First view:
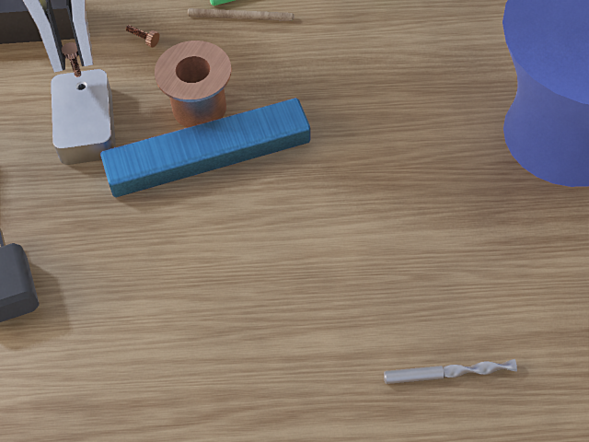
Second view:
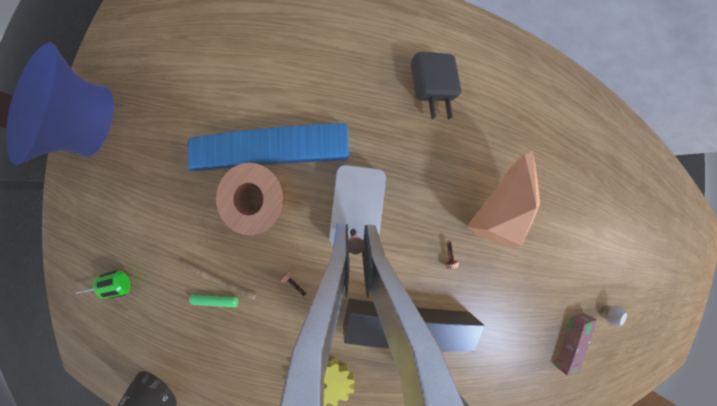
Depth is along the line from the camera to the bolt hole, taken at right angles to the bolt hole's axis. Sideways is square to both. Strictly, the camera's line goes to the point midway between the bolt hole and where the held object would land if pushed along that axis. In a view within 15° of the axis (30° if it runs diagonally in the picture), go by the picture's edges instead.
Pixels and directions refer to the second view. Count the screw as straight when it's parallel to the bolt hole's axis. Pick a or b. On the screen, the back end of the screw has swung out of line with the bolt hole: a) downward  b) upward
a
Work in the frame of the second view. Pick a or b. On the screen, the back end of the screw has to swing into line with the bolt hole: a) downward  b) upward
b
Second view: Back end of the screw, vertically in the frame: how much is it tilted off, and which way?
5°, down
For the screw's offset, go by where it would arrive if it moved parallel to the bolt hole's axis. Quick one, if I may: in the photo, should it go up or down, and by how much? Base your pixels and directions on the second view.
Up, 1.6 mm
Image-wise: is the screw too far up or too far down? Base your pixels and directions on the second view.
Too far down
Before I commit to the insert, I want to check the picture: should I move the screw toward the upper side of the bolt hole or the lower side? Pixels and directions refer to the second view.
Move it toward the upper side in the picture.
